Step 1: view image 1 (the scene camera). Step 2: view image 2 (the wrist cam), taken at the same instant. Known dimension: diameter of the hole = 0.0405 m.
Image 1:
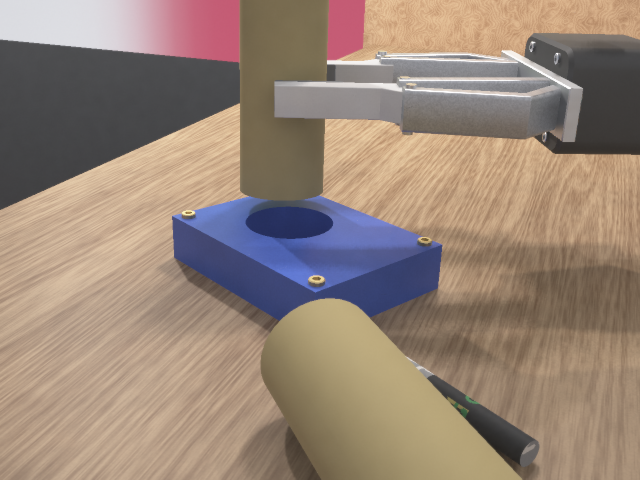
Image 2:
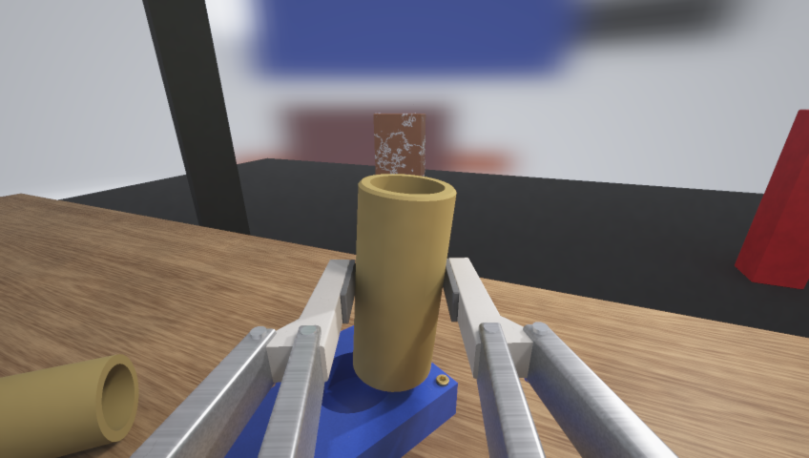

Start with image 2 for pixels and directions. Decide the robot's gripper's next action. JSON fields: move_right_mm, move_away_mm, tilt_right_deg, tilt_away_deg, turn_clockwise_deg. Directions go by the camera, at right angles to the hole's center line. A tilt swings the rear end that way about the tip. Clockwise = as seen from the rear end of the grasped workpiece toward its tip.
{"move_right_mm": -20.1, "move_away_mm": -1.3, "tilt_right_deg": -5, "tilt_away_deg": 1, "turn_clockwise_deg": 0}
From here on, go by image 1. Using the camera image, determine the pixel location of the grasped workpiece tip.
(281, 190)
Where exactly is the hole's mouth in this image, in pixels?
(289, 221)
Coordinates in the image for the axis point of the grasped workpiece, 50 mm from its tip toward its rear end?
(283, 84)
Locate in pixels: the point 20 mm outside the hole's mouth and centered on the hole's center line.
(290, 180)
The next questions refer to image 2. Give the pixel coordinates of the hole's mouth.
(353, 379)
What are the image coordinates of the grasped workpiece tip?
(392, 360)
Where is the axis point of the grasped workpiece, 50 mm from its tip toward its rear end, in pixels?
(399, 274)
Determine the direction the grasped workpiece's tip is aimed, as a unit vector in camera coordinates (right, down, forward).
[-0.08, 0.92, 0.38]
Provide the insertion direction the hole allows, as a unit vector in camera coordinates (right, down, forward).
[0.01, 0.93, 0.38]
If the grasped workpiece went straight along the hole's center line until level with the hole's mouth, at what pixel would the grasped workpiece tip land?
(392, 373)
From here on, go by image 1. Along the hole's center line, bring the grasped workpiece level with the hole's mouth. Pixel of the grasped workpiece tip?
(281, 206)
